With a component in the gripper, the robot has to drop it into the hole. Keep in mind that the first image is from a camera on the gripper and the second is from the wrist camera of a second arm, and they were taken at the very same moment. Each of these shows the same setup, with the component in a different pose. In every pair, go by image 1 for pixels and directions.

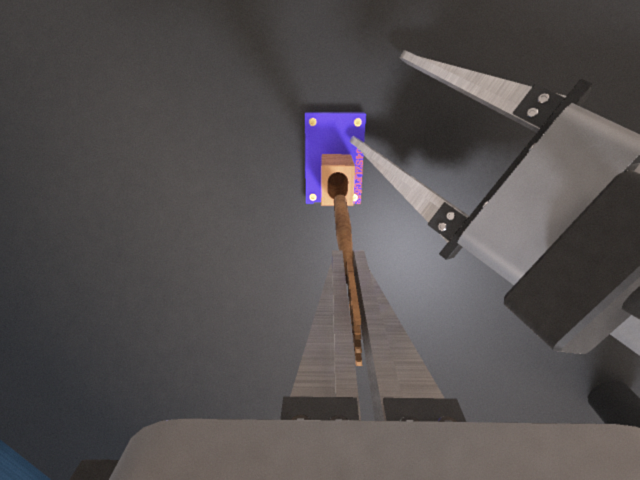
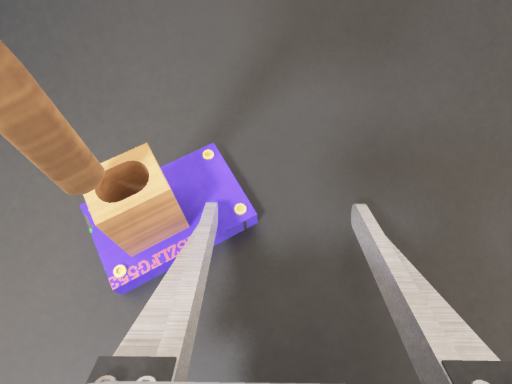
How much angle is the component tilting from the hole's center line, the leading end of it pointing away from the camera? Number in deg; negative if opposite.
0
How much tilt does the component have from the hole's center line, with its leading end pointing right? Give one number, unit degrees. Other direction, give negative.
0
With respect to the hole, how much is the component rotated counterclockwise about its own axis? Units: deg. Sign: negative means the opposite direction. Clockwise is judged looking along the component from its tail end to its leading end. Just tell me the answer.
5
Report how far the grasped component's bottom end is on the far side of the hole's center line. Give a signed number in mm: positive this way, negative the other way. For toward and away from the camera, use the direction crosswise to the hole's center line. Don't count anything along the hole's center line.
8.8
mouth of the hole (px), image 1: [337, 186]
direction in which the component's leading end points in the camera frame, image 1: [0.01, -0.42, 0.91]

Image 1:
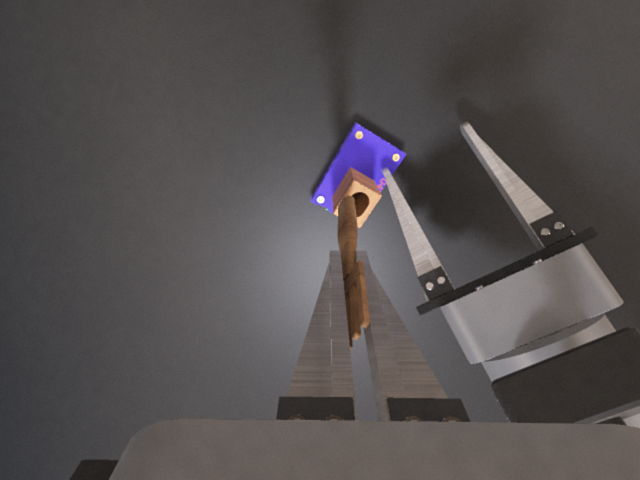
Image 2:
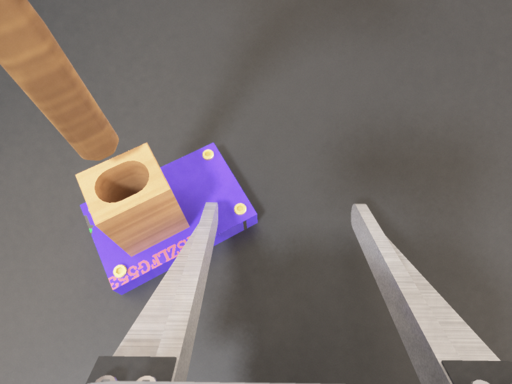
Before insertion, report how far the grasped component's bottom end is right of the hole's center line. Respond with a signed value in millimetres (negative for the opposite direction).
-6.7
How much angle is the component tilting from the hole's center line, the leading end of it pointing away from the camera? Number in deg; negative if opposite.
1
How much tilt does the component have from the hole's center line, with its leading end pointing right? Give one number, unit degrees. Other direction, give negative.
3
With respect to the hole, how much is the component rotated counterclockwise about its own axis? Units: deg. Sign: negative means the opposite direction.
3
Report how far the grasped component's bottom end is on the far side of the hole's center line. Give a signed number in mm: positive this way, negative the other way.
-5.6
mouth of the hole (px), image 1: [357, 205]
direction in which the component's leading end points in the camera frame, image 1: [0.06, -0.42, 0.91]

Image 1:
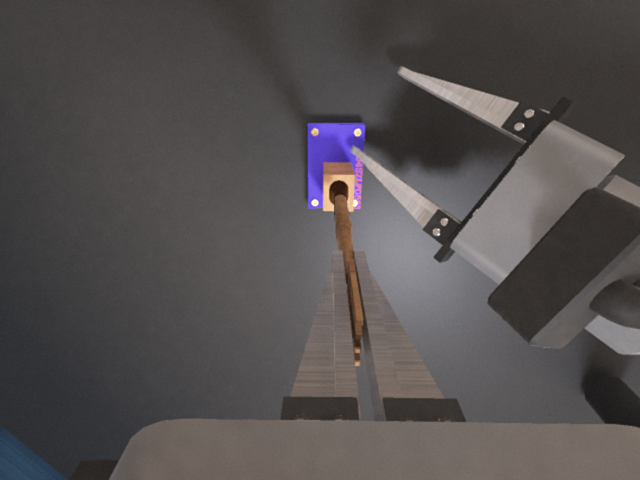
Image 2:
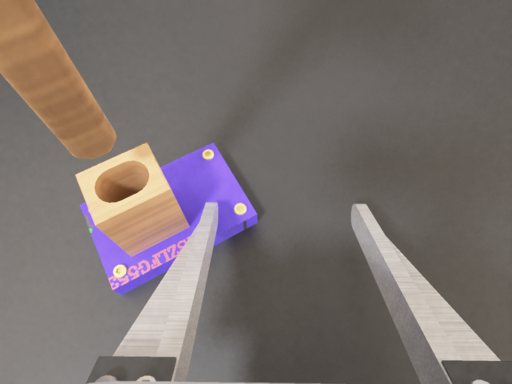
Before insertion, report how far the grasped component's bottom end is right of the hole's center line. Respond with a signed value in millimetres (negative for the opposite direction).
0.0
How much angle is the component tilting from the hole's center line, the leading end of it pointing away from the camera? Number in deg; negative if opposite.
0
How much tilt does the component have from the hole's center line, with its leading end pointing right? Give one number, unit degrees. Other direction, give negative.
0
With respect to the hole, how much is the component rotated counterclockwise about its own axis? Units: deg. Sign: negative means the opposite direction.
0
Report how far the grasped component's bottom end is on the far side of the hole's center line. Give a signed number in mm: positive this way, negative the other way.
0.0
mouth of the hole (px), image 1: [338, 193]
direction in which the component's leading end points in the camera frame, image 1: [0.01, -0.42, 0.91]

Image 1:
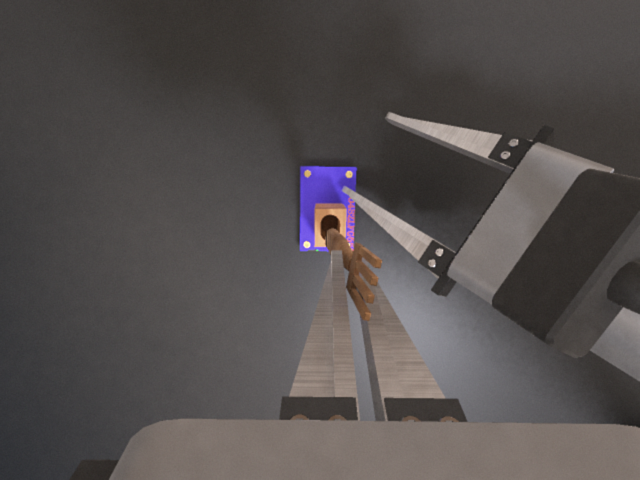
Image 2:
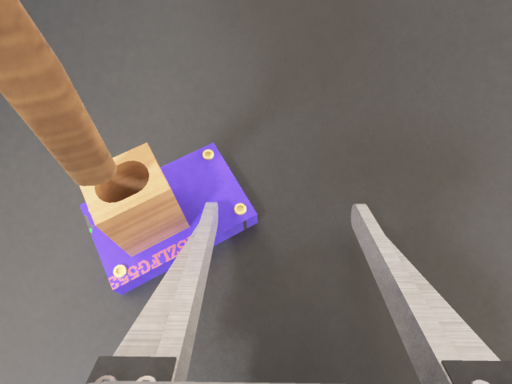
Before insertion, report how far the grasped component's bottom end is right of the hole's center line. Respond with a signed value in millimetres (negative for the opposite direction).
0.4
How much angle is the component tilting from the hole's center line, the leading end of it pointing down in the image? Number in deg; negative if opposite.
4
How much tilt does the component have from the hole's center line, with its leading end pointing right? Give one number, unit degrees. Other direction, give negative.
-4
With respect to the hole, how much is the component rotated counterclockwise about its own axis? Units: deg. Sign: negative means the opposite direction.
-10
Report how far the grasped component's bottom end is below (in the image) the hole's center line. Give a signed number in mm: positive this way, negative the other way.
5.2
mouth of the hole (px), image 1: [330, 228]
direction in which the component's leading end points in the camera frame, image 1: [-0.06, -0.12, 0.99]

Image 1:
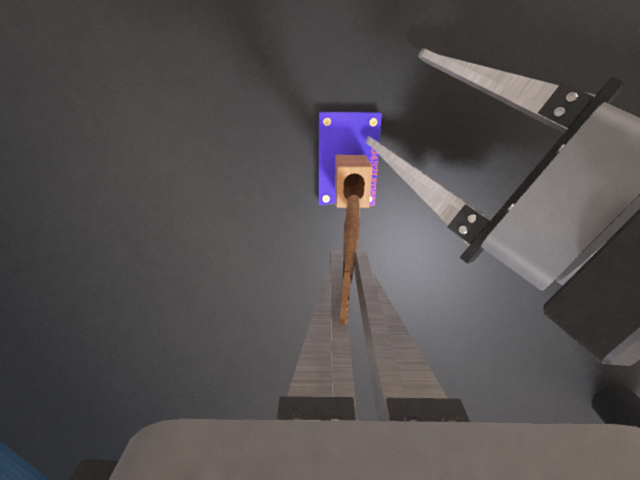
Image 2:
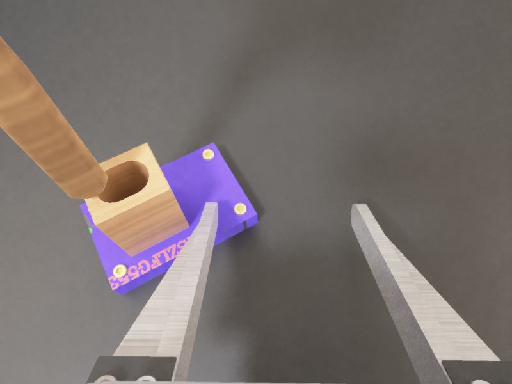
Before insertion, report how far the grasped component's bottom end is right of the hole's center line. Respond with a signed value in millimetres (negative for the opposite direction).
-2.5
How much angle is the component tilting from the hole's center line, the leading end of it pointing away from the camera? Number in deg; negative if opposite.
2
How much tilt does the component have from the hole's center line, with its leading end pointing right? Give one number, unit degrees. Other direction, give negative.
6
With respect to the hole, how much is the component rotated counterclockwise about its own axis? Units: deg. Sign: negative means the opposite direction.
0
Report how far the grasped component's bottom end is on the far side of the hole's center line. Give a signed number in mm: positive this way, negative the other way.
9.1
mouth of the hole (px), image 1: [353, 187]
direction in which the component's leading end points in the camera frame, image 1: [0.11, -0.42, 0.90]
